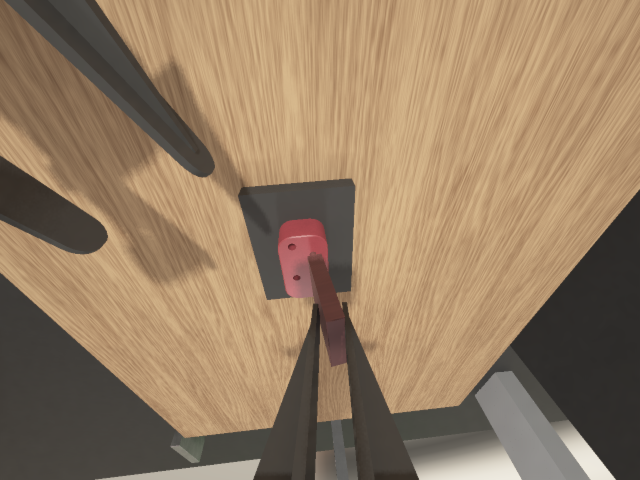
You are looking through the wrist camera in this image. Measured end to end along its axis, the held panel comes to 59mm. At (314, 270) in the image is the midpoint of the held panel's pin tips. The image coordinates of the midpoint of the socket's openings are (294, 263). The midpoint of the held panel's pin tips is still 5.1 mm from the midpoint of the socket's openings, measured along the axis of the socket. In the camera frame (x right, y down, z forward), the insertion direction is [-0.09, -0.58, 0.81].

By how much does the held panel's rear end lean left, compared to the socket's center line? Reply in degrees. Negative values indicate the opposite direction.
-7
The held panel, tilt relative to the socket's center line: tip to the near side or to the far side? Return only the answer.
far side
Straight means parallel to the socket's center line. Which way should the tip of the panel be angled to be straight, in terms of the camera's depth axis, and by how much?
Toward the camera, 2°
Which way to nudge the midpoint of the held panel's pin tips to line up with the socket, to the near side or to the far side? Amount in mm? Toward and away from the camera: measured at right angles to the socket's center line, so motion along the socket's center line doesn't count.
3.2 mm to the near side
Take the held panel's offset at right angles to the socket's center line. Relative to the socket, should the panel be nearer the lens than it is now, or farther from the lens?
Nearer
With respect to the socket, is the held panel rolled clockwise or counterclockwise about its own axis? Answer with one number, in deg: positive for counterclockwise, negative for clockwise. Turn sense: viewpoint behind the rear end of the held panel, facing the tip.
2
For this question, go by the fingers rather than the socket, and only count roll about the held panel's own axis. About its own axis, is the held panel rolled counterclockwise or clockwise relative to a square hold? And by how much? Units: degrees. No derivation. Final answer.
0°
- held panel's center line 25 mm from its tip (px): (322, 295)
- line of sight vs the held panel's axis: 42°
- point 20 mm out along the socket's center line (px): (294, 283)
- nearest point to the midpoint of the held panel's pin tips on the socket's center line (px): (294, 268)
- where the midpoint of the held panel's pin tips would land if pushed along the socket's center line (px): (314, 265)
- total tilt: 7°
